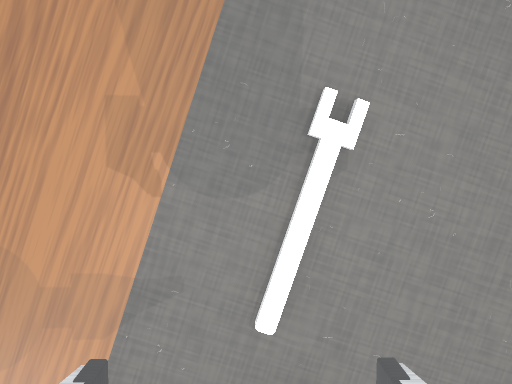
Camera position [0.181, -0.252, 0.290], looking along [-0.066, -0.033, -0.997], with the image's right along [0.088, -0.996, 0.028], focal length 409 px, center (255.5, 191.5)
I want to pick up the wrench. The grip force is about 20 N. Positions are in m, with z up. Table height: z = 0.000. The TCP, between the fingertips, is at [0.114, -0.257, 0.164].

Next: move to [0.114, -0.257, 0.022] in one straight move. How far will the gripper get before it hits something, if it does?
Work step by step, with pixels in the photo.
Path of the gripper's tip: [243, 373] to [244, 264]
Height above the table: 0.164 m to 0.022 m
Nothing is in the way.
Answer: All the way
